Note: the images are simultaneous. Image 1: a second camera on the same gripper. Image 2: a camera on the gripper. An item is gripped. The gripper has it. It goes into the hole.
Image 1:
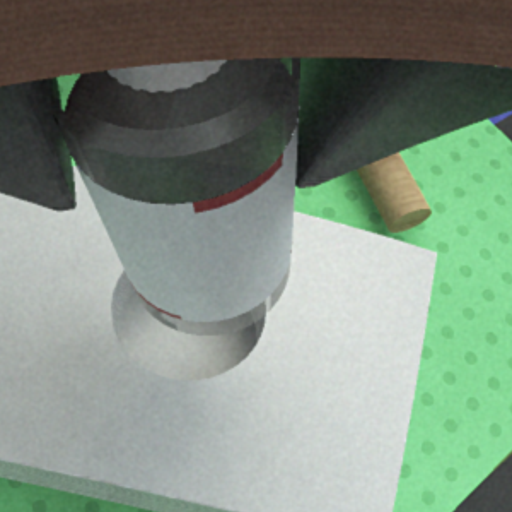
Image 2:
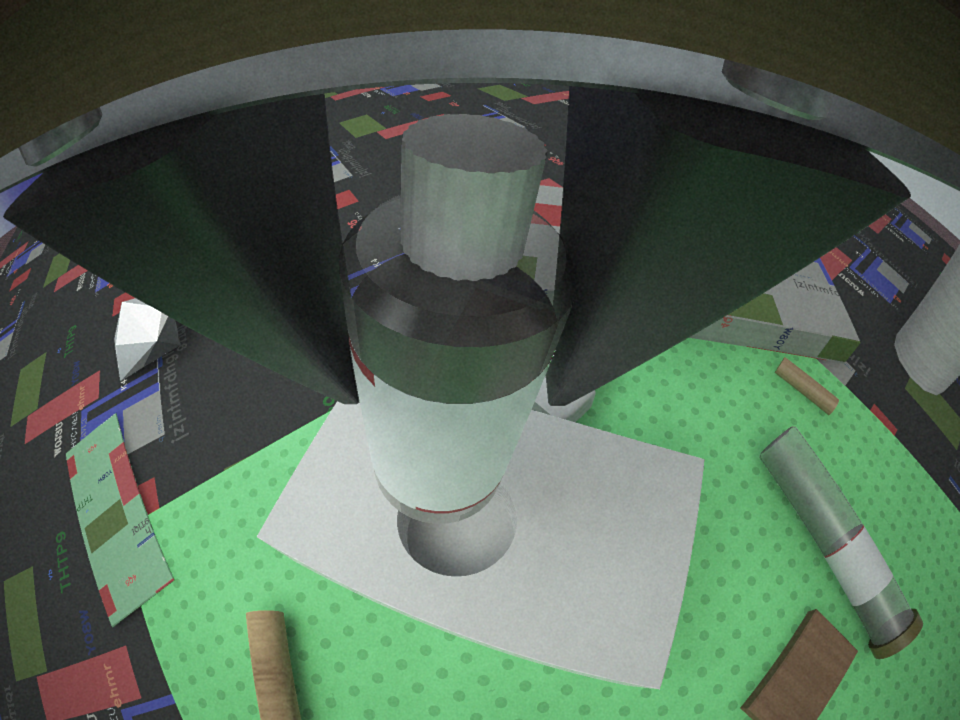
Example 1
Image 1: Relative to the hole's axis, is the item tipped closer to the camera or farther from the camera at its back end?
Closer

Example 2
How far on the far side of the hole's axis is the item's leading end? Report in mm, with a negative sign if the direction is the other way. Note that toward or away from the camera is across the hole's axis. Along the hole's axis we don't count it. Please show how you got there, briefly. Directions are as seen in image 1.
Image 1: lower end at (210, 266), hole at (188, 307)
Image 2: lower end at (437, 466), hole at (456, 518)
Let g be the gap along the axis, d the offset away from image 1's camera, and s the offset to the right in image 1
s ≈ 3.1 mm
In image 1 it looks 7.4 mm out along the axis: 0.38 g + 0.93 d - 0.02 s = 7.4
In image 2 it looks 11.7 mm out along the axis: 0.31 g - 0.85 d + 0.42 s = 11.7
Solving: g = 26.2 mm, d = -2.7 mm
Answer: -2.7

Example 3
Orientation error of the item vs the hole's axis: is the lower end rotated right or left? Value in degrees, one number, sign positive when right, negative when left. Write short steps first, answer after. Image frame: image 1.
Lower end at (210, 266)
50 mm back along its center line: (176, 90)
If it were straight, that would be at (238, 85)
The difference has a component of 61.0 px left
At about 9.05 px/mm, that's 61.0 / 9.05 = 6.7 mm
Its back end leans asin(6.7 / 50) = 8° that way, so its lower end points right
Answer: 8
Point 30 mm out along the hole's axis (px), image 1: (194, 241)
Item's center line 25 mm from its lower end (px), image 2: (444, 404)
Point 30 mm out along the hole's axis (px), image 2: (447, 472)
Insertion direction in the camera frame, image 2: [0.02, 0.62, 0.79]
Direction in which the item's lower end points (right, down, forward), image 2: [-0.12, 0.61, 0.78]
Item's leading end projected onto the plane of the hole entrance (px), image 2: (447, 506)
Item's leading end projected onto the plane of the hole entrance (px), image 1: (202, 320)
